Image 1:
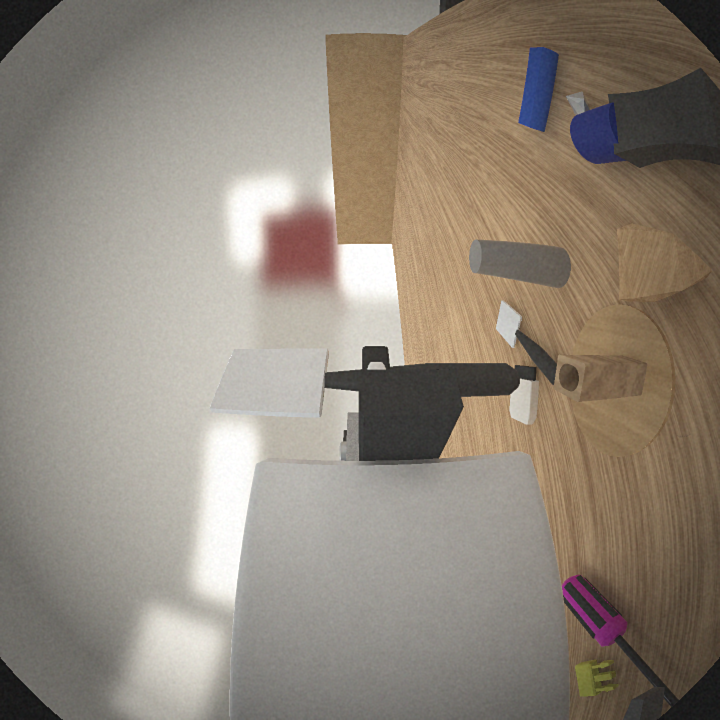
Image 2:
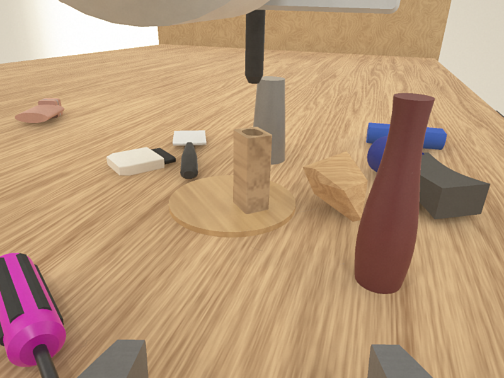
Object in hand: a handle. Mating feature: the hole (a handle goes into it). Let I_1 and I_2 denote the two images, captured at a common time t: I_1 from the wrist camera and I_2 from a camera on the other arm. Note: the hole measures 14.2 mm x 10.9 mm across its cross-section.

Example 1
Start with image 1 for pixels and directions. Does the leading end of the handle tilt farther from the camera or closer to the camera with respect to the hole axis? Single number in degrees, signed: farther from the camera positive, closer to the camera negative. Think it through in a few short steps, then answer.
If it were straight, the handle would be seen about 60° from end-on
It's seen about 60° from end-on
Its back end leans 60 - 60 = 0°
Answer: 0
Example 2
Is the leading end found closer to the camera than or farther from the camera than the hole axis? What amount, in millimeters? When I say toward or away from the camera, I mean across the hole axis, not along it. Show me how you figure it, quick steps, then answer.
Image 1: leading end at (515, 378), hole at (568, 377)
Image 2: leading end at (253, 82), hole at (252, 132)
Let g be the gap along the axis, d the offset away from image 1's camera, and s the offset downward in image 1
s ≈ 0.0 mm
In image 1 it looks 21.2 mm out along the axis: 0.76 g + 0.65 d = 21.2
In image 2 it looks 0.1 mm across the axis (right is positive): -0.7 d - 0.72 s = 0.1
Solving: g = 28.0 mm, d = -0.1 mm
Answer: Closer, 0.1 mm
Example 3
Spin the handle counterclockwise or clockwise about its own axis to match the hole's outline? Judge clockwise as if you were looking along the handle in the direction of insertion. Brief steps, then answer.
Across its leading end, its midline runs from (512, 371) to (518, 386)
Matched to the hole, that would run from (510, 376) to (520, 381)
So it's rolled about 32° clockwise
Answer: Counterclockwise
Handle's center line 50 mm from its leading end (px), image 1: (387, 380)
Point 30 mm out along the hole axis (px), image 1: (511, 378)
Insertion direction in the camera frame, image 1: [1.00, 0.00, -0.01]
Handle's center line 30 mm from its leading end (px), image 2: (255, 22)
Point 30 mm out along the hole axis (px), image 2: (253, 78)
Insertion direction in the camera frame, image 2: [-0.02, 0.91, 0.42]
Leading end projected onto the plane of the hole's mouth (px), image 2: (252, 132)
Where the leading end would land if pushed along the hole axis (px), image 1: (568, 377)
